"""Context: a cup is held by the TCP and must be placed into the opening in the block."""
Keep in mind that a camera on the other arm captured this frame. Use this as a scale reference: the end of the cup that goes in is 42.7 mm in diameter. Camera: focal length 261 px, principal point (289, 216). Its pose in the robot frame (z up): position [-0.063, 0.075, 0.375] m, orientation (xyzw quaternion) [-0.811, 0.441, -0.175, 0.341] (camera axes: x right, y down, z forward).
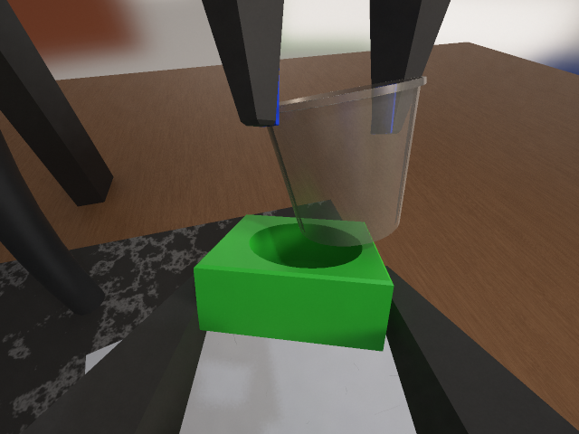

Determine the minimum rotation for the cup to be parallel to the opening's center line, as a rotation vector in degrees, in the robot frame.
[4, 12, -5]
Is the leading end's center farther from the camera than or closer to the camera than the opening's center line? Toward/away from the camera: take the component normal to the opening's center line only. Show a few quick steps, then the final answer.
Leading end at (347, 219), opening at (305, 241)
Gap along the axis ≈ 7.4 mm
Pushed straight in, it lands at (345, 235)
Its miss has a component of 9.2 px farther from the camera
Scale that way ≈ 0.85 px/mm
Offset = 9.2 / 0.85 = 10.8 mm
Answer: farther
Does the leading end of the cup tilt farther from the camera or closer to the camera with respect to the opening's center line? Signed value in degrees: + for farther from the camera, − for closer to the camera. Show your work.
If it were straight, the cup would be seen about 73° from end-on
It's seen about 63° from end-on
Its tail end leans 73 - 63 = 10° closer to the camera, so its leading end points farther from the camera
Answer: 10
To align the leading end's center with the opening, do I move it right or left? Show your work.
Leading end at (347, 219), opening at (305, 241)
Gap along the axis ≈ 7.4 mm
Pushed straight in, it lands at (345, 235)
Its miss has a component of 39.9 px right
Scale that way ≈ 2.33 px/mm
Offset = 39.9 / 2.33 = 17.1 mm
Answer: left
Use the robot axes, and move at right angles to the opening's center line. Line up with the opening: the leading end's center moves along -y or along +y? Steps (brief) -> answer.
Move right ≈ -17.1 mm, along [0.42, -0.91, 0.03]
Move farther from the camera ≈ -10.8 mm, along [0.81, 0.35, -0.46]
y: -17.1 × -0.91 + -10.8 × 0.35 = 11.8 mm
Answer: +y
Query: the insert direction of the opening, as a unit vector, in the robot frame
[-0.41, -0.22, -0.89]
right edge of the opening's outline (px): (362, 246)
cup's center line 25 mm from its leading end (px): (342, 164)
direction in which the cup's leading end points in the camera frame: [0.17, 0.89, 0.42]
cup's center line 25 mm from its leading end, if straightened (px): (352, 162)
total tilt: 14°
